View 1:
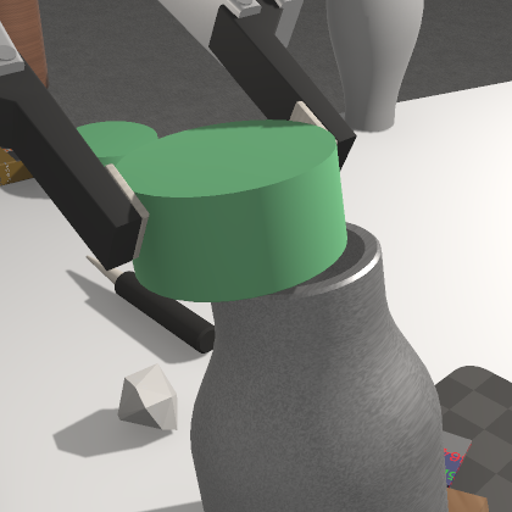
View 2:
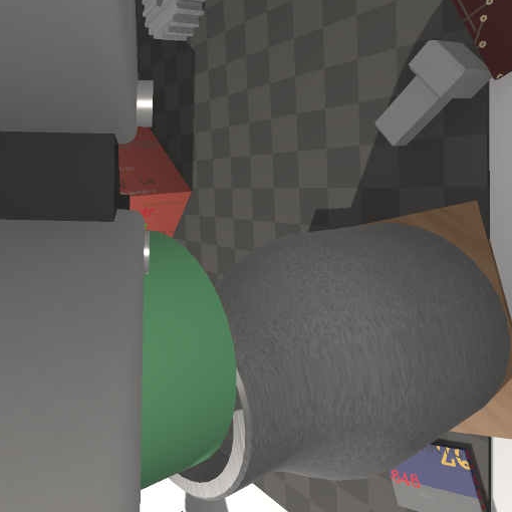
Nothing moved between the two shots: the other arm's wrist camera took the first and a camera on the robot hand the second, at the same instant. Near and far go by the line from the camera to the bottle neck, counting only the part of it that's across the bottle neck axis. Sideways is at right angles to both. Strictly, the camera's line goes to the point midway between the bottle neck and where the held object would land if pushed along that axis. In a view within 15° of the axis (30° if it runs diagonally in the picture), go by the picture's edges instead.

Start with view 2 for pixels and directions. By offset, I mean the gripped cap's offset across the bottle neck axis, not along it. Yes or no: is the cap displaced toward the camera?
Yes

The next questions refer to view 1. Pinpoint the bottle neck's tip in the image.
[293, 253]

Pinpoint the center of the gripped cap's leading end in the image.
[242, 250]

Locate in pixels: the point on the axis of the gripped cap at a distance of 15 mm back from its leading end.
[232, 192]

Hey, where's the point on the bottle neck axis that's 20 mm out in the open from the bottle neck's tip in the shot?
[282, 179]

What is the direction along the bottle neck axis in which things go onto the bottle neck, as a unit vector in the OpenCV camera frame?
[0.09, 0.92, 0.39]

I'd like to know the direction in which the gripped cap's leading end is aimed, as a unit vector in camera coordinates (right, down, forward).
[0.09, 0.92, 0.39]

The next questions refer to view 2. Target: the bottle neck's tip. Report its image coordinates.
[176, 398]

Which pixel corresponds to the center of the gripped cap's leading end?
[154, 343]

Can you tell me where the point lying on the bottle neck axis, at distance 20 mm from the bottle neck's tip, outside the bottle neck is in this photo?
[102, 424]

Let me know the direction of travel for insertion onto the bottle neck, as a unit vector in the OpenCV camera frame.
[0.81, -0.06, 0.58]

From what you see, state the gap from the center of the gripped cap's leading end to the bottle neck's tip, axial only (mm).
6.9 mm

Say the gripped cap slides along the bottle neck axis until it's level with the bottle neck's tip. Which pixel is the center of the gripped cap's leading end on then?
[178, 337]

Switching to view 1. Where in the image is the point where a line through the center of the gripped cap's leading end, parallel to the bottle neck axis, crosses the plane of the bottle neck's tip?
[246, 276]
